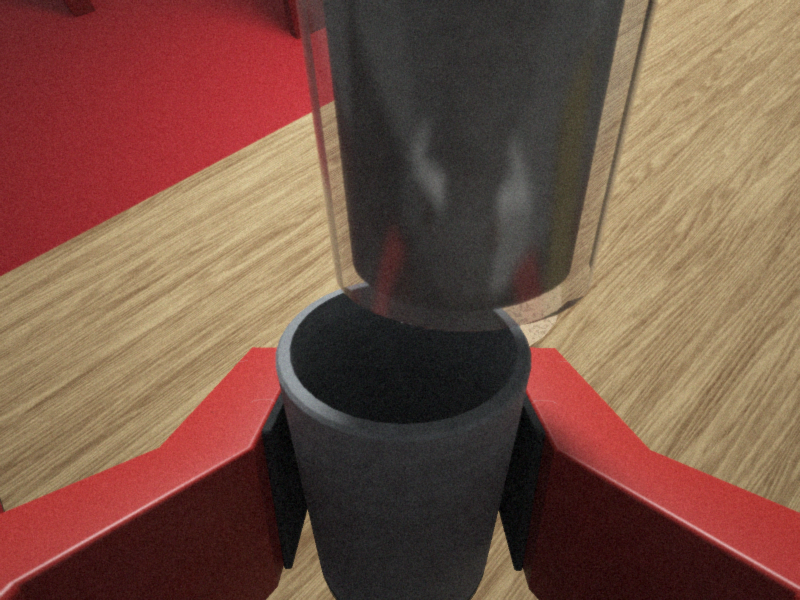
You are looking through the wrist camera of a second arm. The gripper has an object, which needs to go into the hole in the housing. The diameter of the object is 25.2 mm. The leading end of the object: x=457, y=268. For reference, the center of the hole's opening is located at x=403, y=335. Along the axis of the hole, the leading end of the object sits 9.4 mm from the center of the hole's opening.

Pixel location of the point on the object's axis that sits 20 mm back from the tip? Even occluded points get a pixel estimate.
x=465, y=37
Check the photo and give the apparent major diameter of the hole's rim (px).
226 px
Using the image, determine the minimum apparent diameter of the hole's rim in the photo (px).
141 px
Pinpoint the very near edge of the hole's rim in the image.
x=391, y=423
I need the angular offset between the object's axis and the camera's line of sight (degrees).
64.0°
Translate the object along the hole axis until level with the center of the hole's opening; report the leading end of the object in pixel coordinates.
x=451, y=340
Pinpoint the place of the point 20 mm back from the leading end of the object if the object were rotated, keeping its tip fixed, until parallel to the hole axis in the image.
x=476, y=36
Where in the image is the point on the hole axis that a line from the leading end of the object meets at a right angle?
x=403, y=264
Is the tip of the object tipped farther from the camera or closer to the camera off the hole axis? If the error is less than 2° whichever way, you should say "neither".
neither
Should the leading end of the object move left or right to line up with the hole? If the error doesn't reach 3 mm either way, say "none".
Left
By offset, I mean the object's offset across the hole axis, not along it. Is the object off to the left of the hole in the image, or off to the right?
It's off to the right.
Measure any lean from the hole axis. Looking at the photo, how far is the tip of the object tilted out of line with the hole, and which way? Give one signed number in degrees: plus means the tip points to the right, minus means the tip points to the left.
2.3°
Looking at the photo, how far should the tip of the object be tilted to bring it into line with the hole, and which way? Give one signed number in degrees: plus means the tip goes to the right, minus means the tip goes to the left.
-2.3°
